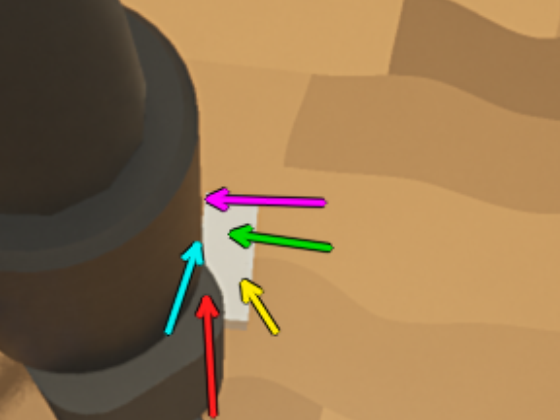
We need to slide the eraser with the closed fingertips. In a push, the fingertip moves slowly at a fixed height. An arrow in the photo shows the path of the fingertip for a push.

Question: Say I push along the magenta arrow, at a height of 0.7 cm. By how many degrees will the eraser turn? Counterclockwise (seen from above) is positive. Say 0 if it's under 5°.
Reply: 31
